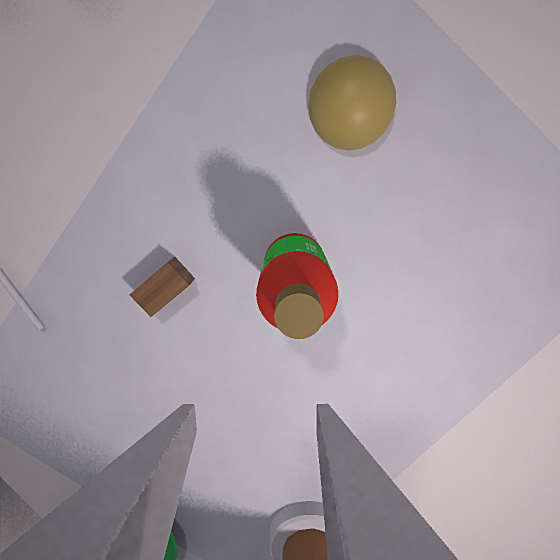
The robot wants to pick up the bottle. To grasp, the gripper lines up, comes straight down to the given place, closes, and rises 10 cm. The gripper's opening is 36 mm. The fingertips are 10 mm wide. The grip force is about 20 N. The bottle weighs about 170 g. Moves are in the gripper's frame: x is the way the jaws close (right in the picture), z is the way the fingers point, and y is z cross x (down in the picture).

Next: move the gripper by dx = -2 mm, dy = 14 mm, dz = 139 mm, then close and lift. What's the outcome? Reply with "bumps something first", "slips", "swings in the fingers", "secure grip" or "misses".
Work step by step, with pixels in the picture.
Open fingertips: (243, 304) and (297, 303)
Their height above the table: 94 mm
Way in: a finger hits the bottle at (303, 316).
Answer: bumps something first

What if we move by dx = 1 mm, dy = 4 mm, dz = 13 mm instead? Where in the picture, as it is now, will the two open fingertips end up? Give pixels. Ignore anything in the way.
(208, 401) and (316, 401)

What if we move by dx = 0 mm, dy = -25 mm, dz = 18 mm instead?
(202, 315) and (313, 315)
